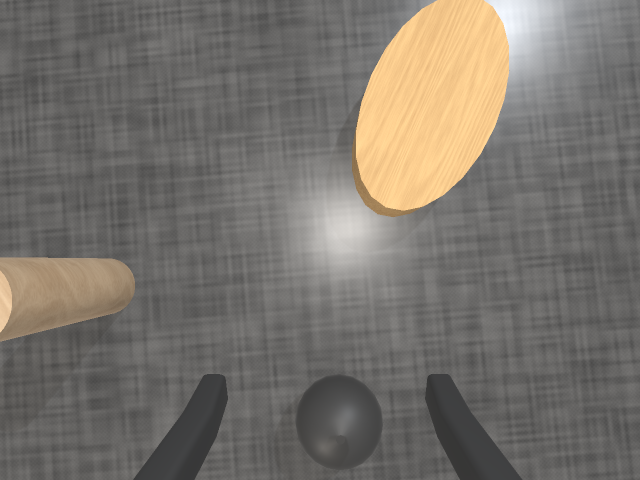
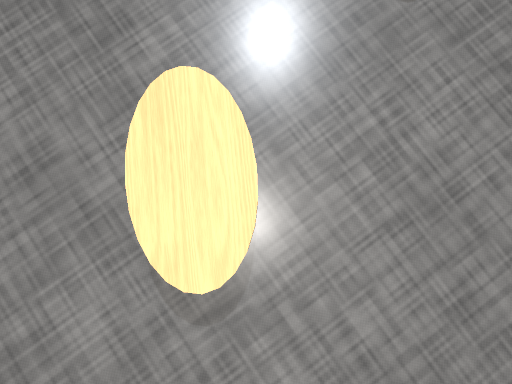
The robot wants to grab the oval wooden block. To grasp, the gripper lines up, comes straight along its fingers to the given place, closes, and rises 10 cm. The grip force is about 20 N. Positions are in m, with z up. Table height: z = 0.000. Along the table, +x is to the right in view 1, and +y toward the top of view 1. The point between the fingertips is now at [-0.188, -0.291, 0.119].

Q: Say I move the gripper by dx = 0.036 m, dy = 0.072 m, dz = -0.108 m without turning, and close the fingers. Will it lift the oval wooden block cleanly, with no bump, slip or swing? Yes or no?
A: No

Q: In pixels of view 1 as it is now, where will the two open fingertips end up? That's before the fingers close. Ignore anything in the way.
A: [324, 221] and [438, 221]

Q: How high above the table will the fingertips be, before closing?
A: 0.011 m

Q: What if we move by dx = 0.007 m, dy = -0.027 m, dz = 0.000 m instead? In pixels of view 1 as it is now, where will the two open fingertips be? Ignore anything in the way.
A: [245, 464] and [446, 465]

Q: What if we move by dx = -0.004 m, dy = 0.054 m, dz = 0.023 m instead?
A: [197, 238] and [428, 236]

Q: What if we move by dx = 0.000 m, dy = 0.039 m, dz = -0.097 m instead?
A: [266, 273] and [385, 273]

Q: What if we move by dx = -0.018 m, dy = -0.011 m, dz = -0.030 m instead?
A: [202, 391] and [368, 391]
